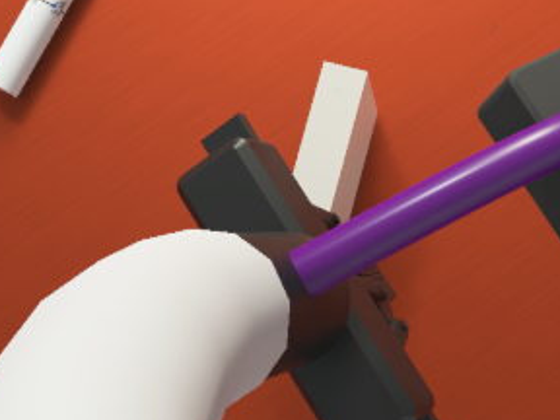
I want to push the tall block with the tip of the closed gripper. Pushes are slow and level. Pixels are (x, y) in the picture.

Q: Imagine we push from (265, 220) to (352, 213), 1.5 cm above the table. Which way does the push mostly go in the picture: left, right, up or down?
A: right

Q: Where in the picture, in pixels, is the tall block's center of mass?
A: (335, 152)

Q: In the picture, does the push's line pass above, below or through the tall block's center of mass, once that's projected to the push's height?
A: Below it

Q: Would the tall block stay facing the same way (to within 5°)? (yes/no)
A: no
